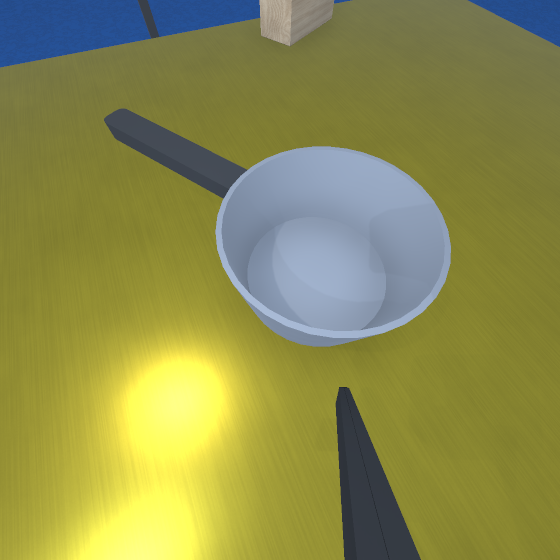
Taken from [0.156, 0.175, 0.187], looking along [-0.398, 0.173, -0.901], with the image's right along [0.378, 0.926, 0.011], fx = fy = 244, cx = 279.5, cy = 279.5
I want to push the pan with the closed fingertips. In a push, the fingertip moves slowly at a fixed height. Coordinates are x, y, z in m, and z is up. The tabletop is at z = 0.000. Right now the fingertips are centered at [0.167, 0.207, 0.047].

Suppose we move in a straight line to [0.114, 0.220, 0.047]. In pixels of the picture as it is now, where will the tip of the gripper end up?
[319, 296]

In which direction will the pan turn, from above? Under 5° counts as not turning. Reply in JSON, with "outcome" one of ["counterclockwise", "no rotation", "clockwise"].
{"outcome": "no rotation"}

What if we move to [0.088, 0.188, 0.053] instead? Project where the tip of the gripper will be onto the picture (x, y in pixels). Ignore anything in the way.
[254, 274]

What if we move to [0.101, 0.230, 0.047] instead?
[324, 273]

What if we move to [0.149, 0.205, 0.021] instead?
[316, 366]

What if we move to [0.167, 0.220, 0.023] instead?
[350, 385]

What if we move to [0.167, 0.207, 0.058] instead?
[346, 393]

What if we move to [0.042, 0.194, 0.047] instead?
[242, 221]

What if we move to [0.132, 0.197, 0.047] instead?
[297, 337]

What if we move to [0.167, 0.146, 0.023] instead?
[236, 439]
